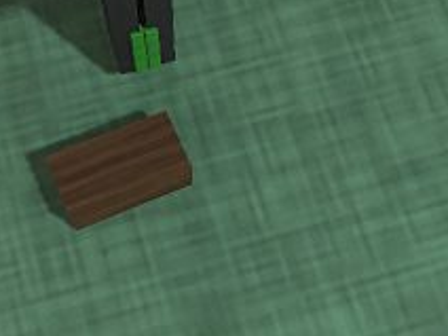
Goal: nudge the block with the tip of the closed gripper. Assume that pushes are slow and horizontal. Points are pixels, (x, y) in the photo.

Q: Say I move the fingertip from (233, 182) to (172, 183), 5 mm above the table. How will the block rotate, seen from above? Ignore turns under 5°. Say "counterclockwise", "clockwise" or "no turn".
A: no turn
